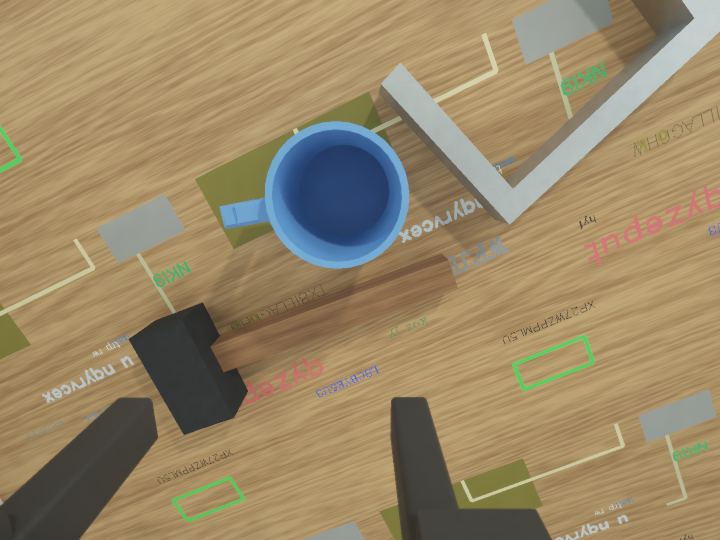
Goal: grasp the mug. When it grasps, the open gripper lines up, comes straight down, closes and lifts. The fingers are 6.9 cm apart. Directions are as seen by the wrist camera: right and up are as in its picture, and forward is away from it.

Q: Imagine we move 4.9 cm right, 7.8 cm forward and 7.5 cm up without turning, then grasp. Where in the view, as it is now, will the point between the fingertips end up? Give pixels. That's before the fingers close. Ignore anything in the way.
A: (405, 209)

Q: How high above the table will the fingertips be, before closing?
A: 7.9 cm

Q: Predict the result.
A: It's held firmly, and lifts cleanly.

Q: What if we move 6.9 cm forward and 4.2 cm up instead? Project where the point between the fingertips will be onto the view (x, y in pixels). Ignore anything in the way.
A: (306, 273)

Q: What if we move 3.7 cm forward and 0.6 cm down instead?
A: (295, 394)

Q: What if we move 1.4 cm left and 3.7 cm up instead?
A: (225, 293)

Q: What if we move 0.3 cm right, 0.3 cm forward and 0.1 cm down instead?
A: (286, 416)

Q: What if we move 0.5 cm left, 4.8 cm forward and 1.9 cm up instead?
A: (289, 328)

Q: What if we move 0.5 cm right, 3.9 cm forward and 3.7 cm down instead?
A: (308, 469)
